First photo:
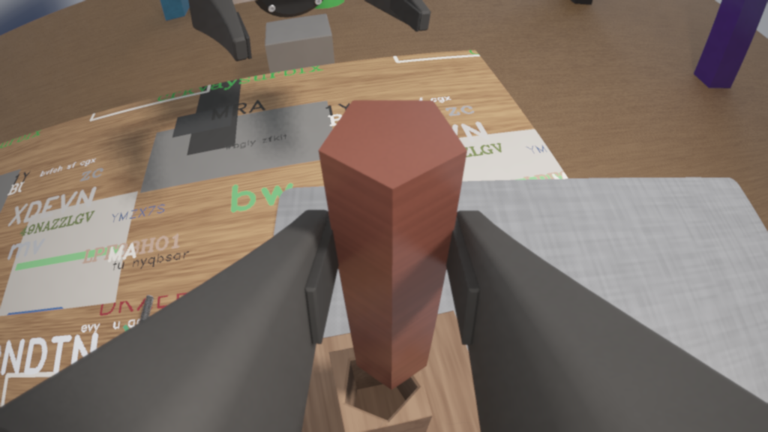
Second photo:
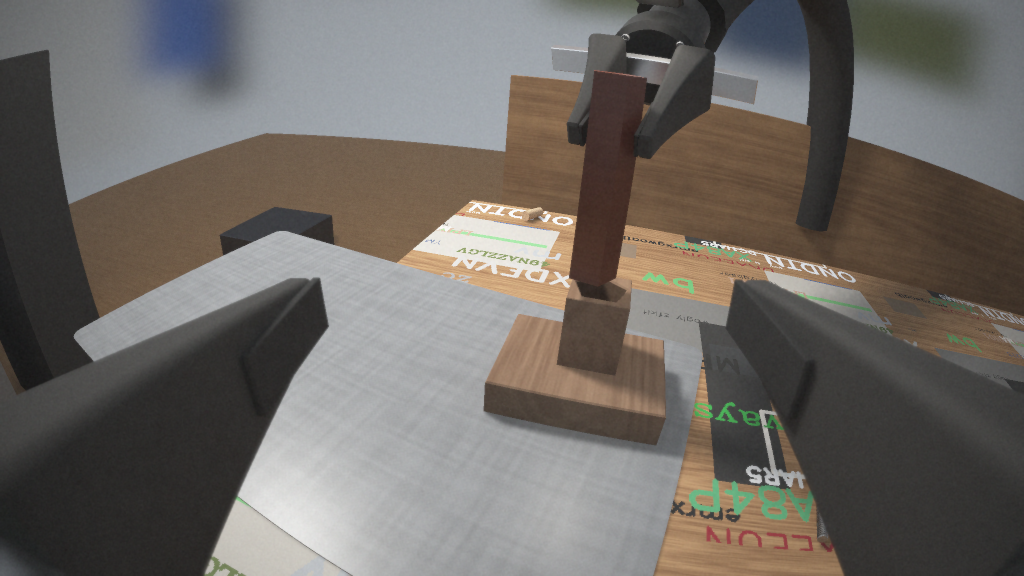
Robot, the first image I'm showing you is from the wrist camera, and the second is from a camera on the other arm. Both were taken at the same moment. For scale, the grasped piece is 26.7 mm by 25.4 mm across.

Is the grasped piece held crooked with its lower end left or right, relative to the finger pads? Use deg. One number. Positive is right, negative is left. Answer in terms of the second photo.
0
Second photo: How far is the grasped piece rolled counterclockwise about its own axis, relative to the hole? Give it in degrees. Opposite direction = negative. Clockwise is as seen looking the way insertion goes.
-14
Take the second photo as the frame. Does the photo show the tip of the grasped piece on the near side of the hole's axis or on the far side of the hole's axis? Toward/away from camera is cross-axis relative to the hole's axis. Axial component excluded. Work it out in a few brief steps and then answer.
The second photo: lower end at [590, 274], hole at [601, 288]
The first photo: lower end at [391, 355], hole at [378, 383]
Let g be the gap along the axis, d the offset away from the second photo's camera, and s the offset to the right in the second photo
s ≈ -7.0 mm
In the second photo it looks 6.3 mm out along the axis: 0.9 g + 0.44 d + 0.01 s = 6.3
In the first photo it looks 10.5 mm out along the axis: 0.31 g - 0.94 d - 0.16 s = 10.5
Solving: g = 10.3 mm, d = -6.6 mm
Answer: near side
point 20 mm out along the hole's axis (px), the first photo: [377, 366]
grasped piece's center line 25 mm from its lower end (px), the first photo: [392, 328]
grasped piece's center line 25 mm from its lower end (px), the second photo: [597, 231]
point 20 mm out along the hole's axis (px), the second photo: [606, 255]
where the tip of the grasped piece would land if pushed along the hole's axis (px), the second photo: [587, 291]
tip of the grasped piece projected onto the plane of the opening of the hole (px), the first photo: [391, 364]
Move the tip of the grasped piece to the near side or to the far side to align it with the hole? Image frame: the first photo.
near side
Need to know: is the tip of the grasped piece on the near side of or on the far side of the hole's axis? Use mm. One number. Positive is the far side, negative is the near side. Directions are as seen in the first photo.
8.0
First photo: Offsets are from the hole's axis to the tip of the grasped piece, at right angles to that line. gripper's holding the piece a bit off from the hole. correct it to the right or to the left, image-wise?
to the left
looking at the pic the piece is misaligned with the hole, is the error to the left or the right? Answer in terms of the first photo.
to the right
